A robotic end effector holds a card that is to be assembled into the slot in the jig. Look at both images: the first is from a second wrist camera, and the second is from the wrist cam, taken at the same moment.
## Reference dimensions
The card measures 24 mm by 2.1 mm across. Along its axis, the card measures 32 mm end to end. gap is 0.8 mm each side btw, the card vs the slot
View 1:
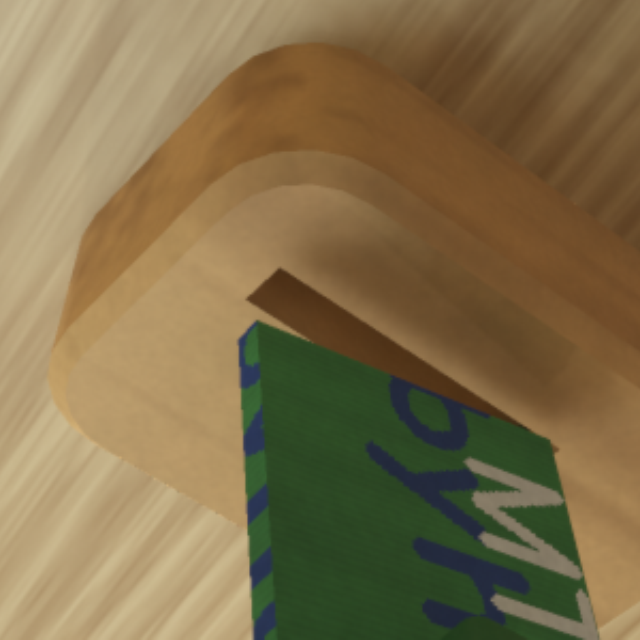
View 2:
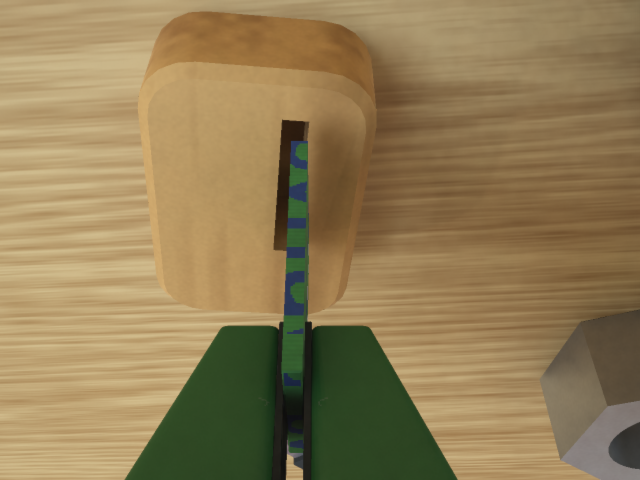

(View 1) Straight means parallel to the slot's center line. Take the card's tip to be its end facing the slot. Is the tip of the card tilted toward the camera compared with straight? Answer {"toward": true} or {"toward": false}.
{"toward": true}
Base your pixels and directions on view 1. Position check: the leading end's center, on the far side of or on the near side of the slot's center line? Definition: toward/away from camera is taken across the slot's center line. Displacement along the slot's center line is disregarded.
near side
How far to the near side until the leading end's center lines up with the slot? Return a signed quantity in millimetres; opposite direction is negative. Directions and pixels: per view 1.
-2.6
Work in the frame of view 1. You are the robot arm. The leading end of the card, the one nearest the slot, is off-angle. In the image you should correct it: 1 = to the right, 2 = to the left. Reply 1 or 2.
1
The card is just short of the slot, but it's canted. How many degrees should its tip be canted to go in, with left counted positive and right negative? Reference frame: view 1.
-6.2°
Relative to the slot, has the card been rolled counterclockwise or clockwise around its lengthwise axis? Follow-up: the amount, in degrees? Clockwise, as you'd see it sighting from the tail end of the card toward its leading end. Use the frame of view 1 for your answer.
counterclockwise, 5.0 deg
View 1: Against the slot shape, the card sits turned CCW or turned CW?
CCW
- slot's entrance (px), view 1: [408, 376]
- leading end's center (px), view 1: [400, 389]
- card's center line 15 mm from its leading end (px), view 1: [432, 589]
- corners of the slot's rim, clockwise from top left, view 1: [245, 299], [279, 267], [560, 449], [524, 476]
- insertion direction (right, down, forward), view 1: [0.03, -0.56, 0.83]
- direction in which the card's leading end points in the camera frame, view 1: [-0.09, -0.63, 0.77]
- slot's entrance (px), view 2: [289, 191]
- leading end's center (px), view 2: [301, 199]
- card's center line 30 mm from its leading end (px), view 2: [295, 401]
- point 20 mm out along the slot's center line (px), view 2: [285, 297]
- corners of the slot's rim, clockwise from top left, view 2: [281, 119], [309, 121], [296, 251], [273, 250]
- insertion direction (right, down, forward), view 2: [0.00, -0.71, 0.70]
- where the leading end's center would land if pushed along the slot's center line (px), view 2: [301, 181]
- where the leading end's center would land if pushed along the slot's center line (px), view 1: [400, 348]
